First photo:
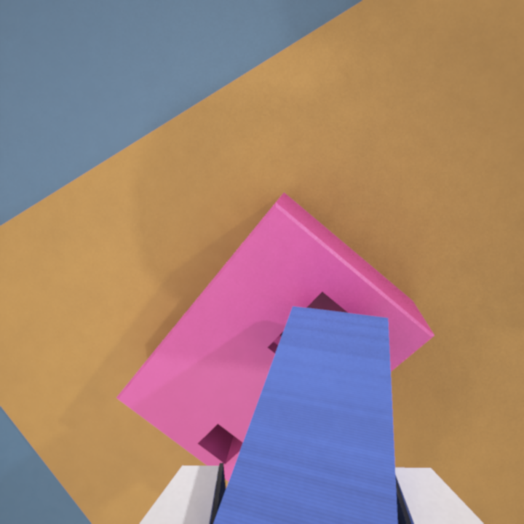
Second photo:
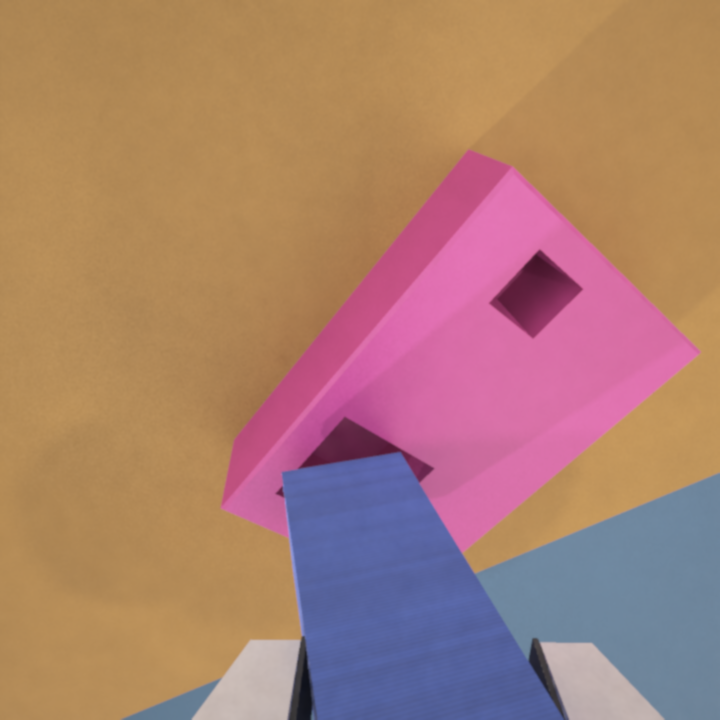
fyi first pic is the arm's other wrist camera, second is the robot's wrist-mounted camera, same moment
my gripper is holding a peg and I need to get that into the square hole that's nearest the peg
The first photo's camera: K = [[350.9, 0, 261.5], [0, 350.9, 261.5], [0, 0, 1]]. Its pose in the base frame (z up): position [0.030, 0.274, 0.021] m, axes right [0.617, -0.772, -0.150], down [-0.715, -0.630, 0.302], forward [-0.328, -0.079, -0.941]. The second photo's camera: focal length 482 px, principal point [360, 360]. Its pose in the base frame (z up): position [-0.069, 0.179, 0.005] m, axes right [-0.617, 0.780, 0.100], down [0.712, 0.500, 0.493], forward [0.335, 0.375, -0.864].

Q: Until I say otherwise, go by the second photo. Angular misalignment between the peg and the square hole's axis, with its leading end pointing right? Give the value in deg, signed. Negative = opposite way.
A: -8
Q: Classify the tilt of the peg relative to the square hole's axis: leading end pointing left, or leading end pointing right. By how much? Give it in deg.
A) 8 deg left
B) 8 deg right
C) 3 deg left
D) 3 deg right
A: A
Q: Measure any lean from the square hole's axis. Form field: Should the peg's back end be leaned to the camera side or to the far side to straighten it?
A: The back end should be leaned 10° to the far side.
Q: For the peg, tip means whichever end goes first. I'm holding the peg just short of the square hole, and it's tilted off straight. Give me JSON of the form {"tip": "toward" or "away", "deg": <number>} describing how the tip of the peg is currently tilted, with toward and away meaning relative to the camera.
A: {"tip": "away", "deg": 10}
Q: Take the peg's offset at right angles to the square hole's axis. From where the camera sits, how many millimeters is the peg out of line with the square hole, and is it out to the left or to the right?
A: 3.1 mm, to the left
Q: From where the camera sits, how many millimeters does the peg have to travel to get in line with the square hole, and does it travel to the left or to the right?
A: 3.1 mm, to the right
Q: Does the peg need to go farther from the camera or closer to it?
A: Closer to the camera, by 3.3 mm.
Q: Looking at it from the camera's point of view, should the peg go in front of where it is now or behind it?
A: front
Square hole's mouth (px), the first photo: [325, 346]
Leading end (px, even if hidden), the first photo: [336, 345]
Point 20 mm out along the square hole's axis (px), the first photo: [327, 387]
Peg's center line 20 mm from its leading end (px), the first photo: [328, 398]
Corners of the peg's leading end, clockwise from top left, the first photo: [297, 307], [382, 318], [374, 381], [297, 368]
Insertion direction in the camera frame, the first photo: [0.15, -0.30, 0.94]
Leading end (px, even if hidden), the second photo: [344, 508]
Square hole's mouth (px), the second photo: [355, 481]
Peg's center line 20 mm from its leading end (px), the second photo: [366, 574]
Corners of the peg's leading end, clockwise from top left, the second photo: [287, 472], [393, 455], [395, 541], [297, 561]
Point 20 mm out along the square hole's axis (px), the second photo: [364, 554]
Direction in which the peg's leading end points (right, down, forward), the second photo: [-0.23, -0.32, 0.92]
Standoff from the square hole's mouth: 4.8 mm
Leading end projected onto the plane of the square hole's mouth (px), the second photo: [343, 493]
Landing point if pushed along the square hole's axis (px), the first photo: [336, 337]
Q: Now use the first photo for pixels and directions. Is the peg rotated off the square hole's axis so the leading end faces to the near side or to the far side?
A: Near side
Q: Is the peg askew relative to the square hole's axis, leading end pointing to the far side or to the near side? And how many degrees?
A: 9 deg to the near side
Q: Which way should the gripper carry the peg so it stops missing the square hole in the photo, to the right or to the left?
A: It should carry it to the left.
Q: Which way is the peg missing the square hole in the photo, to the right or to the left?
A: It's missing it to the right.
